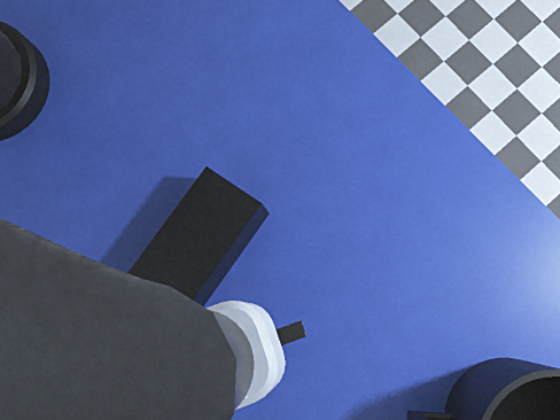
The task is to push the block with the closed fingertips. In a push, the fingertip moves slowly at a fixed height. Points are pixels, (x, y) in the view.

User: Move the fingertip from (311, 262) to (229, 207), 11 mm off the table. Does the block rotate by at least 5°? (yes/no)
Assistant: yes

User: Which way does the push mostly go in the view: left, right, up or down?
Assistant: left
